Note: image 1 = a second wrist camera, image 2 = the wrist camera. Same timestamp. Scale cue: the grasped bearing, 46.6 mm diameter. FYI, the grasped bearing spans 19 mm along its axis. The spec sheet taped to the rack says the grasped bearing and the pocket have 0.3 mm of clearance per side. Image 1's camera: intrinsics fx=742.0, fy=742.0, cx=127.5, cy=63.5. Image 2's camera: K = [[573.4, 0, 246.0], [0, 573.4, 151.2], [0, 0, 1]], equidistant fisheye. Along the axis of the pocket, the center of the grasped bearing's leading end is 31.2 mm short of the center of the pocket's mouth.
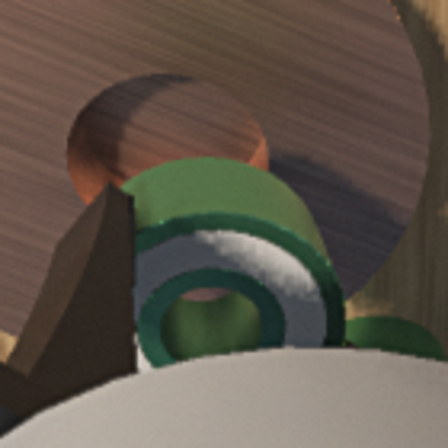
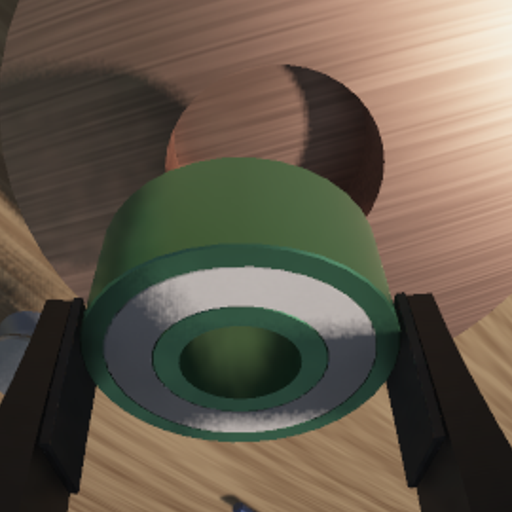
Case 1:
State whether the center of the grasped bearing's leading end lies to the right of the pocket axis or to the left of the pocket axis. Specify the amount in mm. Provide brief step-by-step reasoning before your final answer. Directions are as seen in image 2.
Leading end at (239, 274), pocket at (276, 172)
Gap along the axis ≈ 31.2 mm
Pushed straight in, it lands at (237, 192)
Its miss has a component of 39.9 px to the left
Scale that way ≈ 4.67 px/mm
Offset = 39.9 / 4.67 = 8.5 mm
Answer: 8.5 mm left

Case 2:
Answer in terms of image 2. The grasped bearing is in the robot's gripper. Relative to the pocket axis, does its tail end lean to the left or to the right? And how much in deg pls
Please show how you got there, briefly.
Leading end at (239, 274)
10 mm back along its center line: (239, 318)
If it were straight, that would be at (240, 311)
The difference has a component of 1.2 px to the left
At about 6.5 px/mm, that's 1.2 / 6.5 = 0.2 mm
Its tail end leans asin(0.2 / 10) = 1° that way, so its leading end points to the right
Answer: 1° left

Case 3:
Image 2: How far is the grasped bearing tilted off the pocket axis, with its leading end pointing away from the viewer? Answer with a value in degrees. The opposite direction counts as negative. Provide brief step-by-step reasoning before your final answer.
If it were straight, the grasped bearing would be seen about 35° from end-on
It's seen about 44° from end-on
Its tail end leans 44 - 35 = 9° away from the viewer, so its leading end points toward the viewer
Answer: -9

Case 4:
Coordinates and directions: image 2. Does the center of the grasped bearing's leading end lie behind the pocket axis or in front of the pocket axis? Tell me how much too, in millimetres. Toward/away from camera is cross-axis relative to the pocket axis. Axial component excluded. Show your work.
Image 2: leading end at (239, 274), pocket at (276, 172)
Image 1: leading end at (202, 263), pocket at (165, 163)
Let g be the gap along the axis, d the offset away from image 2's camera, and s the offset to the right in image 2
s ≈ -8.5 mm
In image 2 it looks 15.9 mm out along the axis: 0.42 g + 0.9 d + 0.08 s = 15.9
In image 1 it looks 18.4 mm out along the axis: 0.58 g - 0.73 d - 0.38 s = 18.4
Solving: g = 31.1 mm, d = 3.9 mm
Answer: 3.9 mm behind

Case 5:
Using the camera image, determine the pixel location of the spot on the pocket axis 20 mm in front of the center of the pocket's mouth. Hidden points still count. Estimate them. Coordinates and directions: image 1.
(159, 218)

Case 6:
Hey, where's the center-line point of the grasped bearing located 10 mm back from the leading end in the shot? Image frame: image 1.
(206, 296)

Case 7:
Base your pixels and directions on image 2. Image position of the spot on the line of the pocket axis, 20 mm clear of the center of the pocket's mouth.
(283, 218)

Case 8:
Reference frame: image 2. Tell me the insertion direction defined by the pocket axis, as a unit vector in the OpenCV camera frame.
[-0.02, -0.38, 0.92]

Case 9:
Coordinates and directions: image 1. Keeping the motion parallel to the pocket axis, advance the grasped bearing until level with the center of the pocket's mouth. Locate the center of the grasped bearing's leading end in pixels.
(205, 170)

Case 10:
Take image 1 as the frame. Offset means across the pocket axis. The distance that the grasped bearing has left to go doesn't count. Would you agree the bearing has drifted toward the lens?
No

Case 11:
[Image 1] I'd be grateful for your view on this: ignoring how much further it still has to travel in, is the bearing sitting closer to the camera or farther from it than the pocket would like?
farther

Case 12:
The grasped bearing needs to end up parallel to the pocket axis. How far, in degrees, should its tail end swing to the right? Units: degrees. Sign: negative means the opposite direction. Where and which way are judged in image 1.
-6
